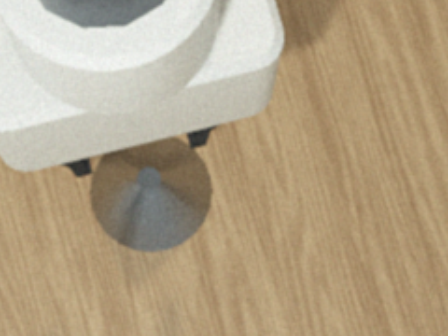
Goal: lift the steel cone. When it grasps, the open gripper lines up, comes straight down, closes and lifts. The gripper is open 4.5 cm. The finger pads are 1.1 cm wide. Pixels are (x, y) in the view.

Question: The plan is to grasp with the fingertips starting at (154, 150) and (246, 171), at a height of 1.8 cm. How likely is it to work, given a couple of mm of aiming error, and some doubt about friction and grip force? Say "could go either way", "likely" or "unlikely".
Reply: unlikely
